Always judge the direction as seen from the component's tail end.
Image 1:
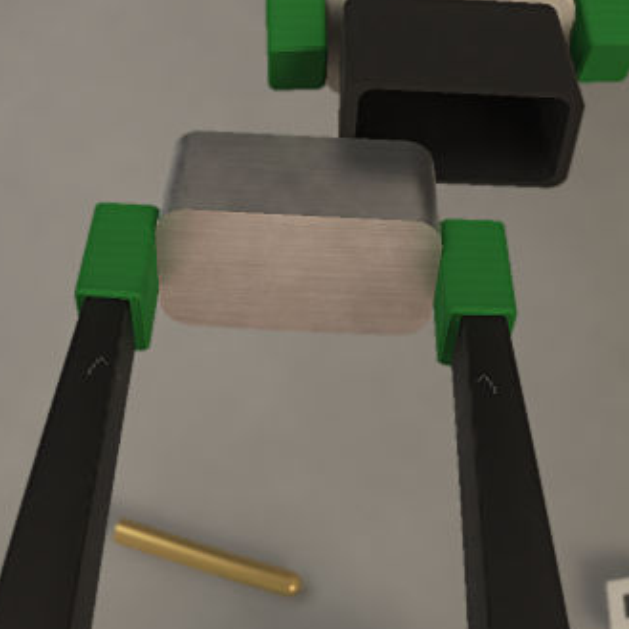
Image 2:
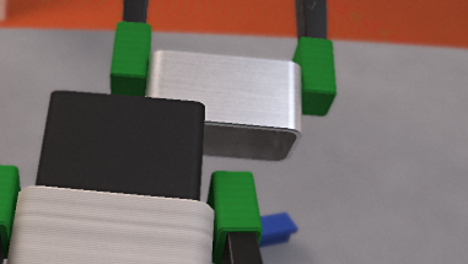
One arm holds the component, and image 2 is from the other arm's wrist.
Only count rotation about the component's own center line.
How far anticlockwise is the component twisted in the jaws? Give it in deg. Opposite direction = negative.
0
